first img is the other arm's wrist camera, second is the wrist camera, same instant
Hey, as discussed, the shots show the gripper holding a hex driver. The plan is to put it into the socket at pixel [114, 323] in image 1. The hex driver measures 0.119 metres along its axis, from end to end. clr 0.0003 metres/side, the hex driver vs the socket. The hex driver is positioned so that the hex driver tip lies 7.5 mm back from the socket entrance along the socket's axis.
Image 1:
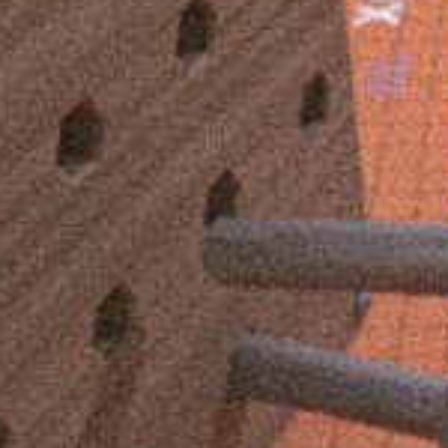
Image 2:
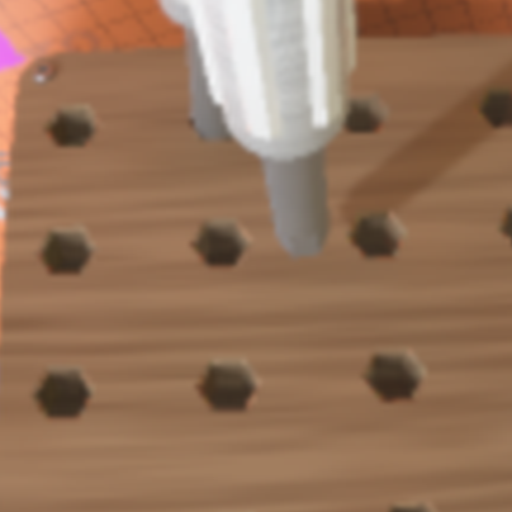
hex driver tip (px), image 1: (215, 251)
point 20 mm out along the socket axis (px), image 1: (251, 355)
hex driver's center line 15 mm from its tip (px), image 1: (319, 255)
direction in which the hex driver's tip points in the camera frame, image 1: [-0.94, -0.02, 0.34]
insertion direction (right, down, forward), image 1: [-0.93, -0.17, 0.34]
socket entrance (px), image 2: (377, 234)
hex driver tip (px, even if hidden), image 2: (303, 235)
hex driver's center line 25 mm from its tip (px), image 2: (295, 172)
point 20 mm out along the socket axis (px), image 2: (387, 174)
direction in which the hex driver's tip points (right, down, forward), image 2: [0.00, 0.41, 0.91]
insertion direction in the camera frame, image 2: [-0.07, 0.53, 0.85]
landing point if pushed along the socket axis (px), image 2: (302, 256)
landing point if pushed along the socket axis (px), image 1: (166, 241)

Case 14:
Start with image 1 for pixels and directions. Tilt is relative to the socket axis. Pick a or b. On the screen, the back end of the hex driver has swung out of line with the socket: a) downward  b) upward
b

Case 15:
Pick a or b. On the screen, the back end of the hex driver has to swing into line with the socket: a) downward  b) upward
a

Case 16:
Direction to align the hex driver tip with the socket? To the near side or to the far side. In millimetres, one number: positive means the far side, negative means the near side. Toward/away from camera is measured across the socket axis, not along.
-8.1

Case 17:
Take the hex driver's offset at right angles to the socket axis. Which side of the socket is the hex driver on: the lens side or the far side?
the far side
